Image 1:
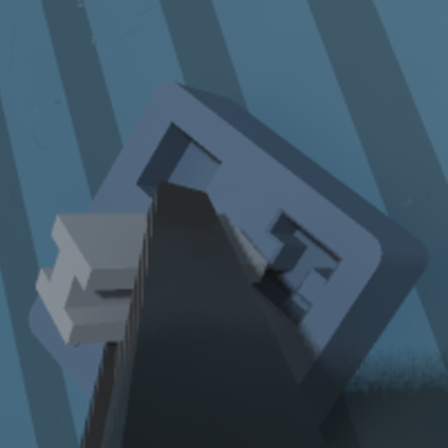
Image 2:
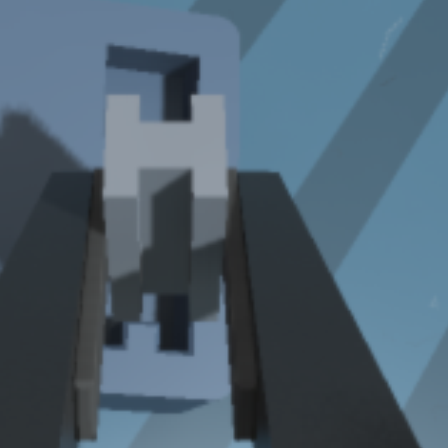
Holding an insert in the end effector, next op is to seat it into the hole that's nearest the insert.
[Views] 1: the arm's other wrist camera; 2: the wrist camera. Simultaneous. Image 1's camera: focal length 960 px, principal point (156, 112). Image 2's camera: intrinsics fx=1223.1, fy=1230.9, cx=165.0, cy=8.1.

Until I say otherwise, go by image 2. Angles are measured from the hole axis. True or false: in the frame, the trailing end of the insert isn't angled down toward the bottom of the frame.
True
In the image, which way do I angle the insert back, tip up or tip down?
Tip up
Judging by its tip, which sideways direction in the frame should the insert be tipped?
Left
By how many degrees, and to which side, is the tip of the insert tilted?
14° to the right
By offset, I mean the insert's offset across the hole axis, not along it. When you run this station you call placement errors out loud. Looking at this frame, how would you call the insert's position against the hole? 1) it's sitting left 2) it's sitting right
1
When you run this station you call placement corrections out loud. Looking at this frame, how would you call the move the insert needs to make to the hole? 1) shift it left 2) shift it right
2
